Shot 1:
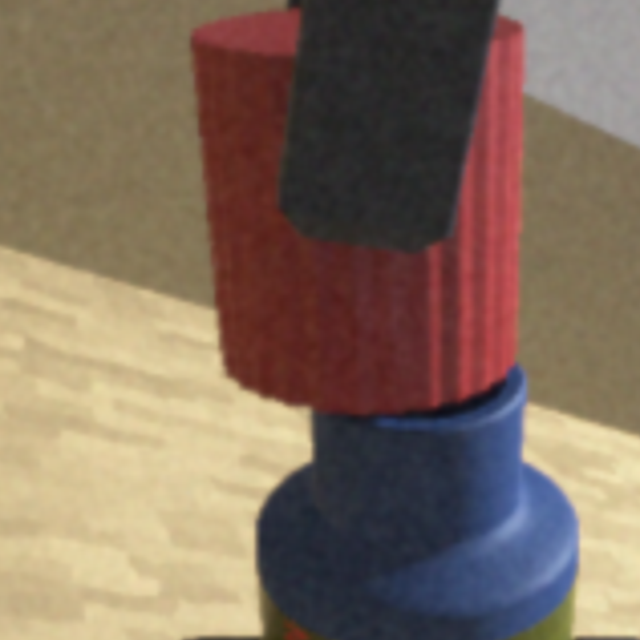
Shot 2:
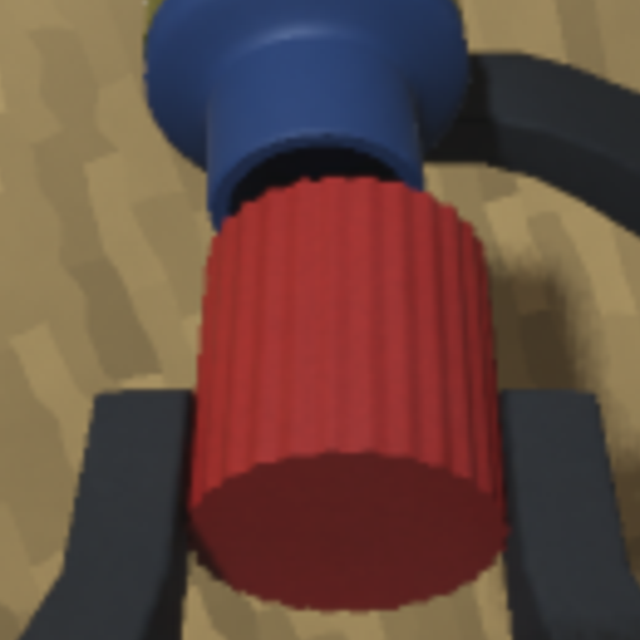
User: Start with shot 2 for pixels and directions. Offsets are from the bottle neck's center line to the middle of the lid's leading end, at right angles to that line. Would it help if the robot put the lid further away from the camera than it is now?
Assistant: No
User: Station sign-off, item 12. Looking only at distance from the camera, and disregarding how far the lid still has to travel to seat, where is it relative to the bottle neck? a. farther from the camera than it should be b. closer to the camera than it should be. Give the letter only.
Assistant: a
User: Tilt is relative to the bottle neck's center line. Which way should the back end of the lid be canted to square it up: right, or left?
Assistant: It should be canted right.
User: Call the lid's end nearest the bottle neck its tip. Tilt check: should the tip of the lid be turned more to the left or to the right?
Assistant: left
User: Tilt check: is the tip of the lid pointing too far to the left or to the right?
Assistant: right
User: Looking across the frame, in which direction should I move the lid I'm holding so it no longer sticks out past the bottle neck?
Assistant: To the left.
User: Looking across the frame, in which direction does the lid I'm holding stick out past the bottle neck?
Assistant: To the right.
